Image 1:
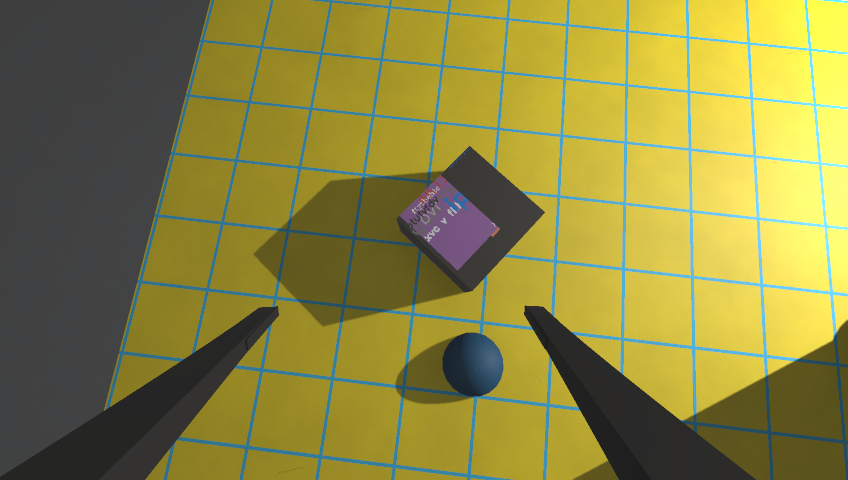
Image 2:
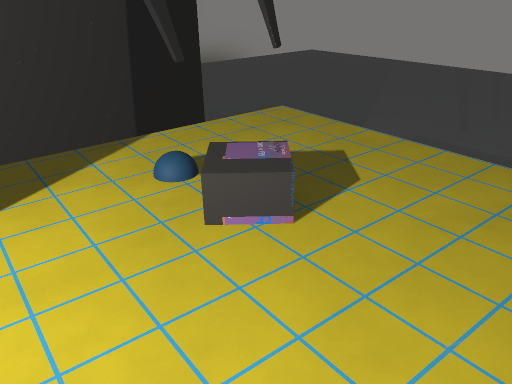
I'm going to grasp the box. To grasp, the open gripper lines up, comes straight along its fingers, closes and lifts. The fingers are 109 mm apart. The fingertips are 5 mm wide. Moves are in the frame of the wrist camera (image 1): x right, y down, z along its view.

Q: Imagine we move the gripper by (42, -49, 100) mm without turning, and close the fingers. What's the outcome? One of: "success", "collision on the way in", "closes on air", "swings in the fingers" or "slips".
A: success

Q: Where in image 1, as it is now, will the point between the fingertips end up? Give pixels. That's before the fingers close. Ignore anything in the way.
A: (467, 215)

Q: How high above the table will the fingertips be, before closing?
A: 24 mm
